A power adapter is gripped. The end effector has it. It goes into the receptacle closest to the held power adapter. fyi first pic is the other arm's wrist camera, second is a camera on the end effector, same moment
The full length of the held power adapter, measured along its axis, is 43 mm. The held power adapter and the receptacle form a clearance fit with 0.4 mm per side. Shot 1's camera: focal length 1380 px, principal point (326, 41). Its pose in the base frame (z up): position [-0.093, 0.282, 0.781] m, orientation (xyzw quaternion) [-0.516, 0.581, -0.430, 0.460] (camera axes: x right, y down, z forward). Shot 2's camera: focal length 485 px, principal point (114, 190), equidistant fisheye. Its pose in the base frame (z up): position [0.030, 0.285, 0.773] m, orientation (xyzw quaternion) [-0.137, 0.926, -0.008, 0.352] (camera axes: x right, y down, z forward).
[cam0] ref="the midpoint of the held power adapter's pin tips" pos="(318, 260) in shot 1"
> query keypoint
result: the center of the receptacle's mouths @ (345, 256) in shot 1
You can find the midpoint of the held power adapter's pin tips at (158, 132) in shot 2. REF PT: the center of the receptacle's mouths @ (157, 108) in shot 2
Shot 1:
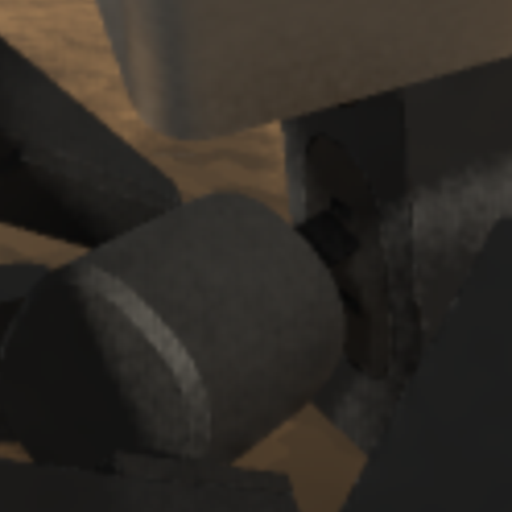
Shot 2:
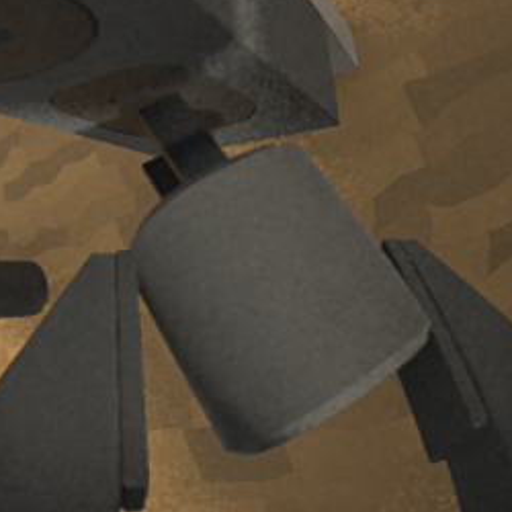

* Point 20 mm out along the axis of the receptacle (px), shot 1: (198, 292)
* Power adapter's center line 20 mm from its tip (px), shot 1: (225, 319)
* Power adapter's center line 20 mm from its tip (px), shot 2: (233, 244)
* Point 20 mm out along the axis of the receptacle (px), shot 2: (163, 245)
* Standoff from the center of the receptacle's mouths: 3.8 mm
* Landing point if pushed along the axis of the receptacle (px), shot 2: (157, 107)
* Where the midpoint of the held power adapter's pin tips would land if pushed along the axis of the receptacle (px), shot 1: (345, 254)

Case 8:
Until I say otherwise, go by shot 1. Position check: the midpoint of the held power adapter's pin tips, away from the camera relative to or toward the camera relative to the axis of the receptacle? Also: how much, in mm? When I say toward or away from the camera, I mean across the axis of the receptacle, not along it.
0.2 mm toward

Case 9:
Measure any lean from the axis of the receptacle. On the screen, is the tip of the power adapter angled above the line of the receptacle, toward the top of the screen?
Yes

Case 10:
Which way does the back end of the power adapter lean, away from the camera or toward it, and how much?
Toward the camera, 32 degrees.

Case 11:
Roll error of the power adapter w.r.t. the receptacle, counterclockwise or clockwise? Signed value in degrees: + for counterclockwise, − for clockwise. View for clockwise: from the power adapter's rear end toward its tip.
-41

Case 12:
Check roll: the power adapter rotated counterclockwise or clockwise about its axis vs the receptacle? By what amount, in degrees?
41 degrees clockwise
